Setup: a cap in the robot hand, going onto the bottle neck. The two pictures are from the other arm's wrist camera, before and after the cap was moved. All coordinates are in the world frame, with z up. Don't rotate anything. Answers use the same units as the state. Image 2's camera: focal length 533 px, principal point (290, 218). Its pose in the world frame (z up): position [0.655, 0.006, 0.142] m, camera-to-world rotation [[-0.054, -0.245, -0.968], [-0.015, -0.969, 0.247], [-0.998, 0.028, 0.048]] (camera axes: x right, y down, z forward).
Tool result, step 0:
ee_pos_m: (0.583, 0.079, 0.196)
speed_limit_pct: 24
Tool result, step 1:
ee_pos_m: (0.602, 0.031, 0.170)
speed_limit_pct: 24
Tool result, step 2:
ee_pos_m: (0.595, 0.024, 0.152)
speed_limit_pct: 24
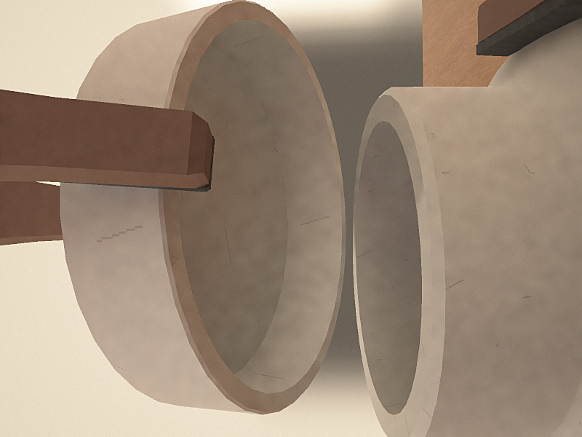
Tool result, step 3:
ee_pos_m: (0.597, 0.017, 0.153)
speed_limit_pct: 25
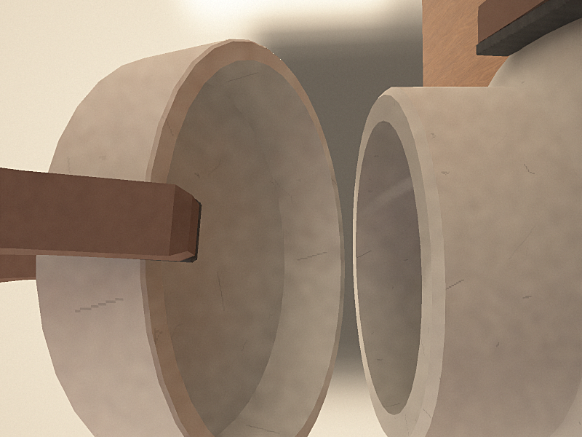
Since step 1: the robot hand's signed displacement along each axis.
(-0.005, -0.014, -0.017)

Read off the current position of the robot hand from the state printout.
(0.597, 0.017, 0.153)

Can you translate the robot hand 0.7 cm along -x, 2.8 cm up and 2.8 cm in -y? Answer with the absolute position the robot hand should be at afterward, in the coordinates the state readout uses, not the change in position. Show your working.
Now at (0.597, 0.017, 0.153)
Move by (-0.007, -0.028, 0.028)
x: 0.597 - 0.007 = 0.590
y: 0.017 - 0.028 = -0.011
z: 0.153 + 0.028 = 0.181
So: (0.590, -0.011, 0.181)
